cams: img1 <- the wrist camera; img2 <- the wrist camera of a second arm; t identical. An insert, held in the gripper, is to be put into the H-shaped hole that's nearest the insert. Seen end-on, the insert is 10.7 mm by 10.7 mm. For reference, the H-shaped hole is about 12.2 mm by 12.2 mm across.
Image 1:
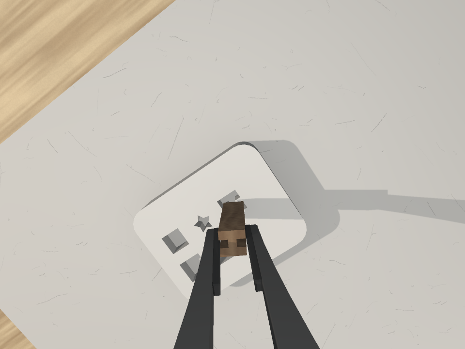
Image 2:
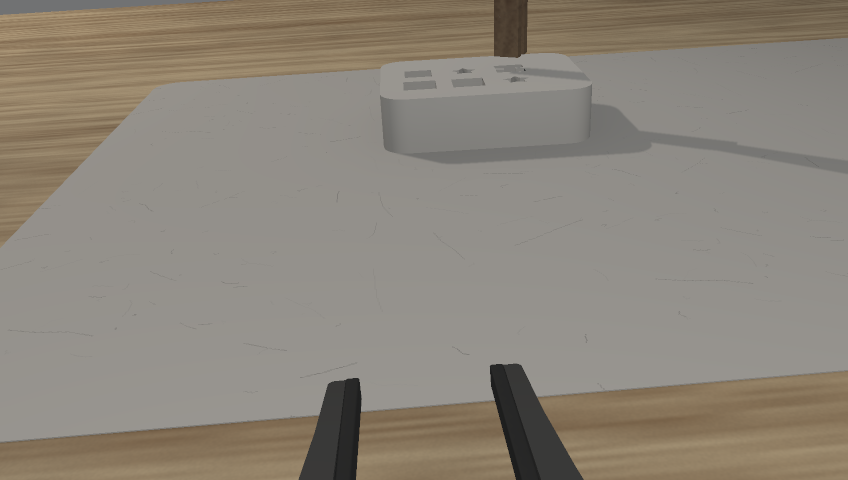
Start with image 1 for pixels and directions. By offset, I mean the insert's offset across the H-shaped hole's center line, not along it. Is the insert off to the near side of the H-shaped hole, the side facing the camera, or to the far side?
far
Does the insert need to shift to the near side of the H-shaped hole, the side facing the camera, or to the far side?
near
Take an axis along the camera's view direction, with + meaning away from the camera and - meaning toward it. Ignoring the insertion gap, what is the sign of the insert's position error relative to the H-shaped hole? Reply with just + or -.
+
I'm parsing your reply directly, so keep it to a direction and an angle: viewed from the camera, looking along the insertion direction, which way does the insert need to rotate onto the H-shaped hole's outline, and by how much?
counterclockwise 29°
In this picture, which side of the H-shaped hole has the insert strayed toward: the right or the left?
It has strayed toward the right.
